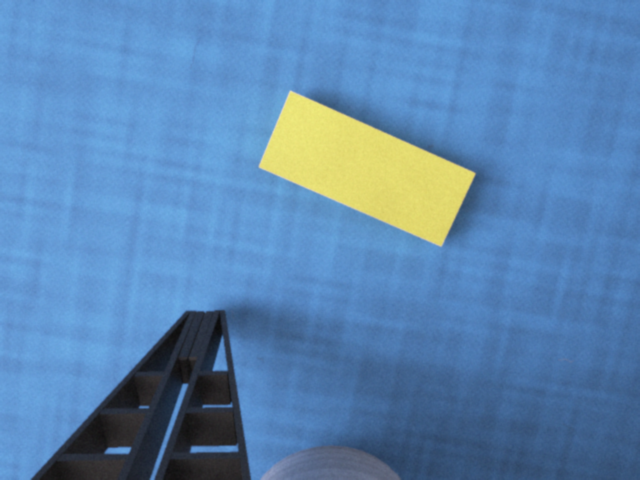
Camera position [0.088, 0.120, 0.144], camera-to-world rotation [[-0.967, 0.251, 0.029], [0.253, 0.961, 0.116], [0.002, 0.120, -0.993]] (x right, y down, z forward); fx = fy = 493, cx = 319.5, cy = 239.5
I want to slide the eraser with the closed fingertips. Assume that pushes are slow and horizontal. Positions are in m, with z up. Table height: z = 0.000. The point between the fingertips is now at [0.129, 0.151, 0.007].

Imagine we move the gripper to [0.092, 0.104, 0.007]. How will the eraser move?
It slides, and turns clockwise by about 30° (seen from above).
